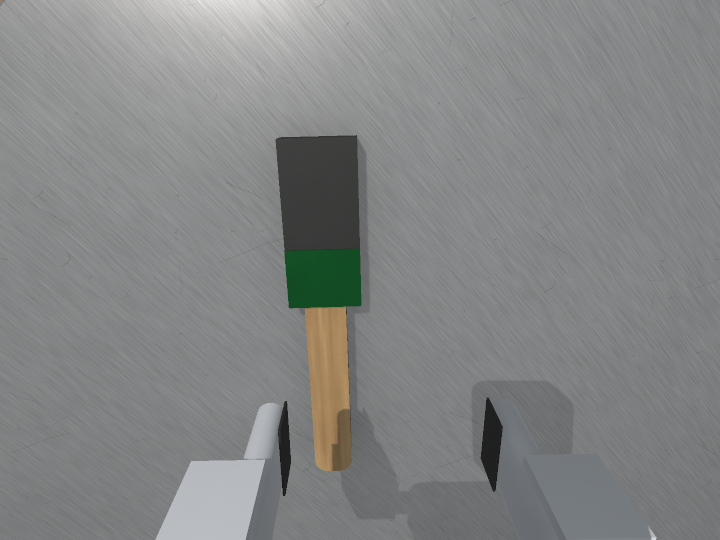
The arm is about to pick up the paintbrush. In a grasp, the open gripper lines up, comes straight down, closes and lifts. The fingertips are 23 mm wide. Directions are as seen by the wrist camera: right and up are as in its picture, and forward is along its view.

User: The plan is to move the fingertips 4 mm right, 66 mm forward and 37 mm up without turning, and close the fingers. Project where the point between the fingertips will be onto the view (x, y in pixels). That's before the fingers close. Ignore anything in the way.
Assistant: [386, 299]

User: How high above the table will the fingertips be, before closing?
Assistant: 3 mm

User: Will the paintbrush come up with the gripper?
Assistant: No

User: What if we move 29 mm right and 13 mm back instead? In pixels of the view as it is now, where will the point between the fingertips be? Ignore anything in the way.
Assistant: [491, 446]

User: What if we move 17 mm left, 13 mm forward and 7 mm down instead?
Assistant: [335, 437]

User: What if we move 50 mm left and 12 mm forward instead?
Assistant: [238, 417]

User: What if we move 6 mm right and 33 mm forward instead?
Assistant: [398, 400]

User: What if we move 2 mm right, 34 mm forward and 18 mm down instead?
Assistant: [386, 446]
